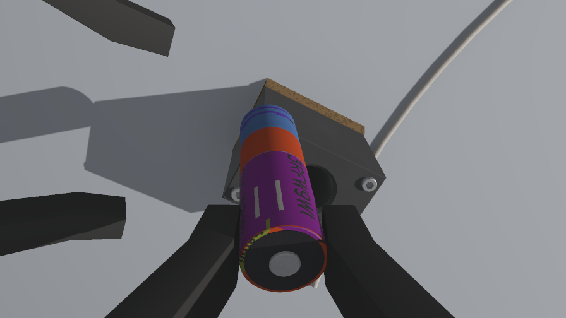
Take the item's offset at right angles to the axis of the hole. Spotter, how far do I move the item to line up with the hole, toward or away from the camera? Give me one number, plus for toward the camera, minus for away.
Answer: -32 mm
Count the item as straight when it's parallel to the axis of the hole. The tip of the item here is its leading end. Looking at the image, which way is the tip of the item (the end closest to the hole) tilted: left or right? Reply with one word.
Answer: left
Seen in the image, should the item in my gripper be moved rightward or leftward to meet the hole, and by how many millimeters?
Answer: Rightward, 14 mm
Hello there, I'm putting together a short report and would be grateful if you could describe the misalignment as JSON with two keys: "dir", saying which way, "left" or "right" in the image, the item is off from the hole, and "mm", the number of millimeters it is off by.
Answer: {"dir": "left", "mm": 14}
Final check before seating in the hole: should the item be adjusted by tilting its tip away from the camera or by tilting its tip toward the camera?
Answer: It should be adjusted by tilting its tip 6° away from the camera.
